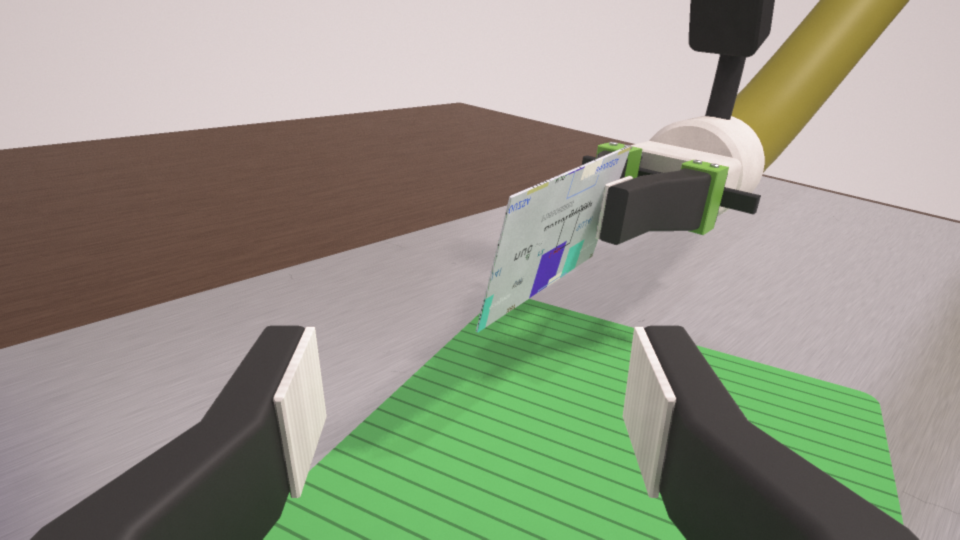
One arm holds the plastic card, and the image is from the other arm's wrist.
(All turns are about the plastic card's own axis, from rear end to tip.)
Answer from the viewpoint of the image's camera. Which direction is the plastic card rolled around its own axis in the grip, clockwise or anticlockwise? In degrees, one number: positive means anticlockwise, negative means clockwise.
-10.9
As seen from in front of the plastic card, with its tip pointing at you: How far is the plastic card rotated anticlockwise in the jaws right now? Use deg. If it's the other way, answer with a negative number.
-10.9
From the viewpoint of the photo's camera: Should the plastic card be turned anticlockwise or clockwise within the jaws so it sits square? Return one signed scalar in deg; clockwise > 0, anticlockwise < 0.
-10.9
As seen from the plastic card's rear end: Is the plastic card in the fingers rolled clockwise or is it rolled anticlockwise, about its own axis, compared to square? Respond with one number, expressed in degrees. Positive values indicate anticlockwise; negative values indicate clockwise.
10.9
